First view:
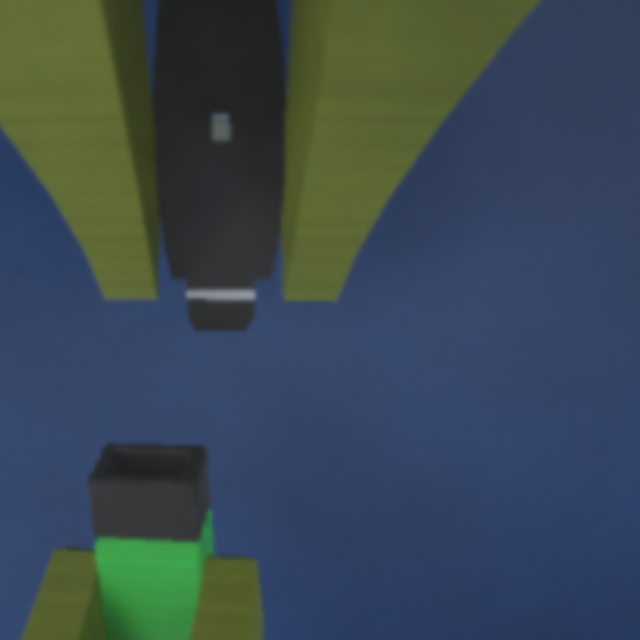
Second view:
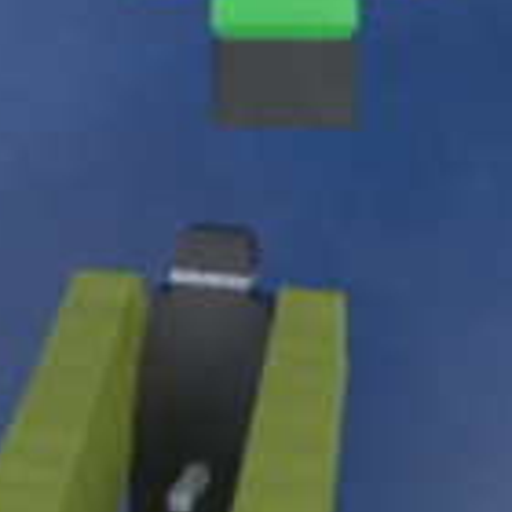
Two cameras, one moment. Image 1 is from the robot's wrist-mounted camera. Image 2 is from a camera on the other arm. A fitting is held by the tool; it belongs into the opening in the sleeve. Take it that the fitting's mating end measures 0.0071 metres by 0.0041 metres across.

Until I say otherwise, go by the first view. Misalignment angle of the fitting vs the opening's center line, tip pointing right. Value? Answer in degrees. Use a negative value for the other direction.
-4

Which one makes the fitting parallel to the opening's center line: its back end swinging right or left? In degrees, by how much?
4 deg left

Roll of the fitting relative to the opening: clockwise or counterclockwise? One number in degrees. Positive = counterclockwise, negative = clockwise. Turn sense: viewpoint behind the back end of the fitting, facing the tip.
9

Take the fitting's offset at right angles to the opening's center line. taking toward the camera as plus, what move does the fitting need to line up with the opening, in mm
+12 mm

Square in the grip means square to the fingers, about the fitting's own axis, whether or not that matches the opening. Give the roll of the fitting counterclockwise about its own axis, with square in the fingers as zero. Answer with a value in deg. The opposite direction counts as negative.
1

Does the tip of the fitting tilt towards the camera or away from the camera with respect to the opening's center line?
towards

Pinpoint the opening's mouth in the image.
(147, 462)

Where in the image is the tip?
(220, 327)

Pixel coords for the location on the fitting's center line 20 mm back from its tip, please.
(219, 142)

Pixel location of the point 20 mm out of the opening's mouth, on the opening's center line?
(129, 276)

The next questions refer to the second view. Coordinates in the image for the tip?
(217, 228)

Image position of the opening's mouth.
(284, 127)

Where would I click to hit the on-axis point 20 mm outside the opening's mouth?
(281, 378)

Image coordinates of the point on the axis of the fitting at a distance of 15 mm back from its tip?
(209, 389)

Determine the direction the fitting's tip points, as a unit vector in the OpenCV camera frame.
[0.04, -0.98, -0.19]

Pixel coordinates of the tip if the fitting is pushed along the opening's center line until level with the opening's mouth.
(217, 128)

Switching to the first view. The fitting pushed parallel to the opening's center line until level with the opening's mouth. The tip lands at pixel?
(224, 401)

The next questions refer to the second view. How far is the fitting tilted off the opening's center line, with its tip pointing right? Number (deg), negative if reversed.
3

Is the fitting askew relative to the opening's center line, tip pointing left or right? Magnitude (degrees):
3 deg right
